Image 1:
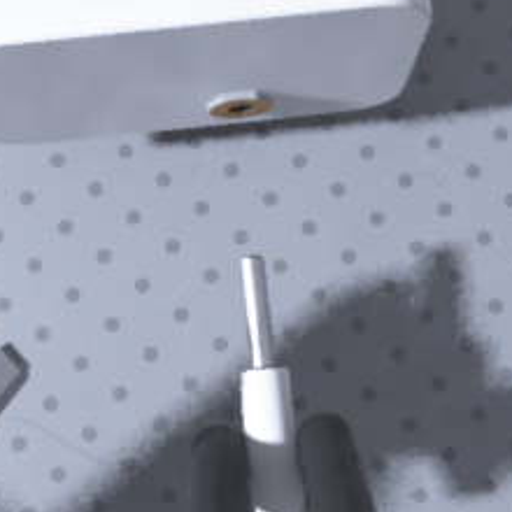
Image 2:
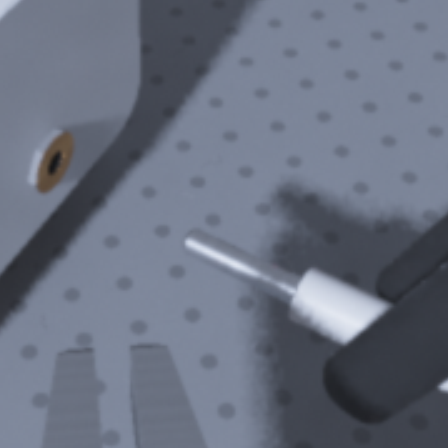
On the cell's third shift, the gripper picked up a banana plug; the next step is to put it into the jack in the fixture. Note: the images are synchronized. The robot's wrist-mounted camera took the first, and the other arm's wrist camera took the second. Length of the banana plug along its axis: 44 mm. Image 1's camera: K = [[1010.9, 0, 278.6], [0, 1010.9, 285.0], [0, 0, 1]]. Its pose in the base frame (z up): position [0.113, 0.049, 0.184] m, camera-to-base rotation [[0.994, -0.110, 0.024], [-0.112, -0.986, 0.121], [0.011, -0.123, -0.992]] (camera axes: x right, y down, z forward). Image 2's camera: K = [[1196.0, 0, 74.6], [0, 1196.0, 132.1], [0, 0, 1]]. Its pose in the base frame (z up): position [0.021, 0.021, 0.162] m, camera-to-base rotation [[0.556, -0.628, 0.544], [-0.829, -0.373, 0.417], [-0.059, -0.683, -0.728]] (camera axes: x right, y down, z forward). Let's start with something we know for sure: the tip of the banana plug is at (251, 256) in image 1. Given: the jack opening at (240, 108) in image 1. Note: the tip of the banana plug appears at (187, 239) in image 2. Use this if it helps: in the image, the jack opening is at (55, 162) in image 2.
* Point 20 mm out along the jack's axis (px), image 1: (254, 232)
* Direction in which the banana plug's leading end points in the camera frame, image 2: [-0.83, -0.37, 0.42]
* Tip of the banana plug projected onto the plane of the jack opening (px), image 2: (52, 175)

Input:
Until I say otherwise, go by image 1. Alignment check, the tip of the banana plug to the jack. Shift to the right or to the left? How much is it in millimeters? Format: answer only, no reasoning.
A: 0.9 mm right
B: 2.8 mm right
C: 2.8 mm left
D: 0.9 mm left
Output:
A

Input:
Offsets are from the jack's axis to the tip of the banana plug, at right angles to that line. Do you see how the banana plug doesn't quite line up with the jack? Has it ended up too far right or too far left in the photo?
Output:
It's ended up too far left.
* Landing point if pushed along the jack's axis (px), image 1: (235, 113)
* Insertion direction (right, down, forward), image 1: [-0.11, -0.99, 0.12]
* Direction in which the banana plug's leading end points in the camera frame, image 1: [-0.11, -0.99, 0.12]
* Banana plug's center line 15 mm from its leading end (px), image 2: (282, 284)

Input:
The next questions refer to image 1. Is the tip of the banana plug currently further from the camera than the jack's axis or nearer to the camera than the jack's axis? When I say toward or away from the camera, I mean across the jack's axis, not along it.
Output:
Further

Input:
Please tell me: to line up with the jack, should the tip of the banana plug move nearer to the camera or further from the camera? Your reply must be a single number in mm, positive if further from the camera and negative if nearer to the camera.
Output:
-2.1
